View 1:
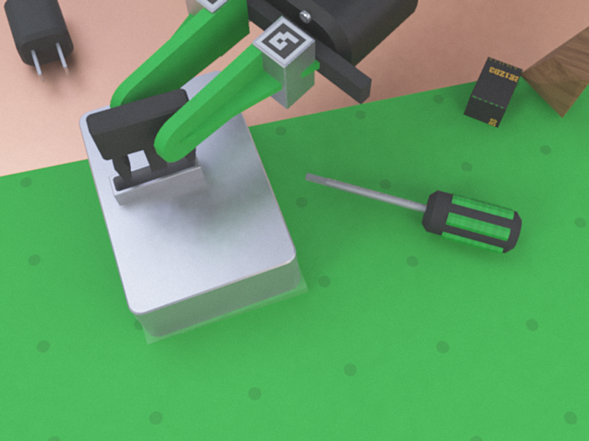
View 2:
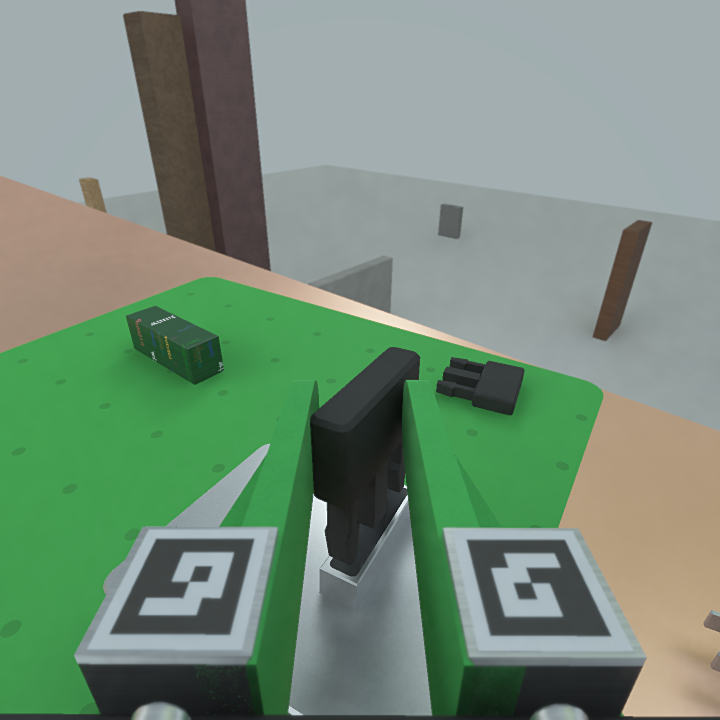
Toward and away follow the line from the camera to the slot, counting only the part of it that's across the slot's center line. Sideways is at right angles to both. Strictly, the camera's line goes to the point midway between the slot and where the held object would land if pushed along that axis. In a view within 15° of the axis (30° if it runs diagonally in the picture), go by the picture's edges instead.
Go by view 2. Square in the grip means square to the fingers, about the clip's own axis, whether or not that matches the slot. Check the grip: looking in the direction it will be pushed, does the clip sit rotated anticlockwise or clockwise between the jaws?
It sits rotated clockwise between the jaws.
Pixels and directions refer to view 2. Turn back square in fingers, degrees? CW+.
-28°
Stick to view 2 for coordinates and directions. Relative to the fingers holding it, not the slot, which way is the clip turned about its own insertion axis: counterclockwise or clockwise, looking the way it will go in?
Clockwise
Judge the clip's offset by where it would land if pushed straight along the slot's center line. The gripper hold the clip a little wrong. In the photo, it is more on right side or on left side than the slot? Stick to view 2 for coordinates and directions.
Left side
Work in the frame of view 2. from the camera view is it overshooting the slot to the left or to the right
to the left
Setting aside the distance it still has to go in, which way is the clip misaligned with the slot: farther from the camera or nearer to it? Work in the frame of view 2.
Nearer
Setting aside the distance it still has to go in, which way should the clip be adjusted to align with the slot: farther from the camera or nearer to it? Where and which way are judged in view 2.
Farther
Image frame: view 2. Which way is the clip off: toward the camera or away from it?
Toward the camera, 2.7 mm.
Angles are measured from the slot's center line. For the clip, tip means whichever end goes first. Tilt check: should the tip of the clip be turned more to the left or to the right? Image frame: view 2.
left
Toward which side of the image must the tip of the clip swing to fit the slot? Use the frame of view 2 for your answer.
Left
